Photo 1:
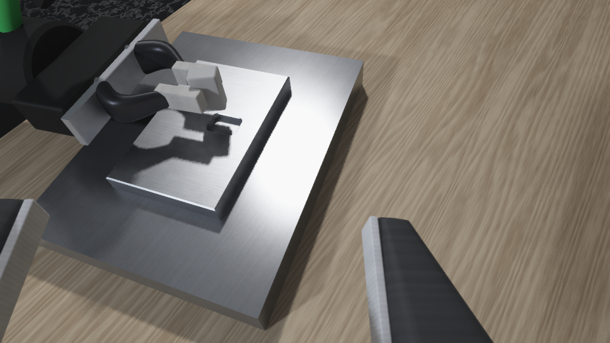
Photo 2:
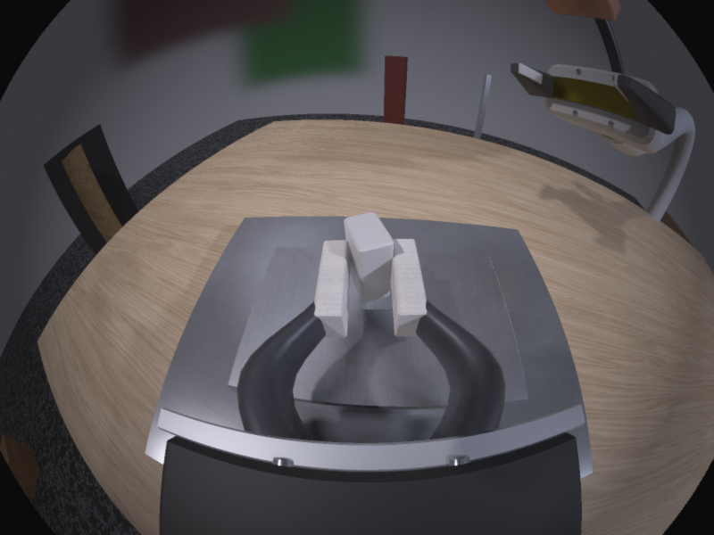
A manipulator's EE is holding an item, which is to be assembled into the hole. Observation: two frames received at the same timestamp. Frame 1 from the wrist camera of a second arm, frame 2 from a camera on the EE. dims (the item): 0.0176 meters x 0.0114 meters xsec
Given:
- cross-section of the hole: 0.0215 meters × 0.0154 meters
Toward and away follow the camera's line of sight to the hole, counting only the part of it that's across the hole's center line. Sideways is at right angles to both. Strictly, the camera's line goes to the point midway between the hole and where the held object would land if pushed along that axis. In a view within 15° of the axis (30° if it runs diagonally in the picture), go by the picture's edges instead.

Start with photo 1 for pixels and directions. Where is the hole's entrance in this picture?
(223, 123)

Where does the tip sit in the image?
(213, 105)

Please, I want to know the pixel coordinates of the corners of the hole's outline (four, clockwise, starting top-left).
(215, 112), (243, 118), (233, 135), (204, 128)

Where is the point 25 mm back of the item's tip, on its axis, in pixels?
(202, 75)

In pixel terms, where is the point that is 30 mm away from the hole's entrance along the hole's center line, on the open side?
(211, 90)

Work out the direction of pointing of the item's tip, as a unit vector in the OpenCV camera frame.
[0.08, 0.61, 0.79]

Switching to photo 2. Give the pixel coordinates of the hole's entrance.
(378, 288)

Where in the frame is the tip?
(369, 282)

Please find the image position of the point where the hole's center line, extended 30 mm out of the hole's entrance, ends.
(381, 236)

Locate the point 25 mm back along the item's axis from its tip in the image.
(367, 233)

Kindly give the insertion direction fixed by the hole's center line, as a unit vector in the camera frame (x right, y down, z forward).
[0.02, 0.66, 0.76]

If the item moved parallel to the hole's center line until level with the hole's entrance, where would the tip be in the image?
(368, 299)

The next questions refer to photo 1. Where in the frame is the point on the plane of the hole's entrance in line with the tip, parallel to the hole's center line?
(218, 117)

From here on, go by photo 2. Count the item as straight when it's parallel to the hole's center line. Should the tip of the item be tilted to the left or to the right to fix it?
The tip should be tilted to the left.

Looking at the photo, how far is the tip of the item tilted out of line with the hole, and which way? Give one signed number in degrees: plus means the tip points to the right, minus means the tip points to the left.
1.7°

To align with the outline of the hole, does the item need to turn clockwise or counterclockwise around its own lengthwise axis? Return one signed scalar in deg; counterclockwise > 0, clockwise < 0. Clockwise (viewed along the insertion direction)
-21.8

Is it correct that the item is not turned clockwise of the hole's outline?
Yes

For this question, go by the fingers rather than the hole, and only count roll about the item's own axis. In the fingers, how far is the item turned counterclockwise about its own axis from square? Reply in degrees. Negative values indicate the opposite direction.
18.5

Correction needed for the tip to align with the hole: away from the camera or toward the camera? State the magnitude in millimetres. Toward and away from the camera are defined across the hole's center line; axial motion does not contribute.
away, 6.5 mm
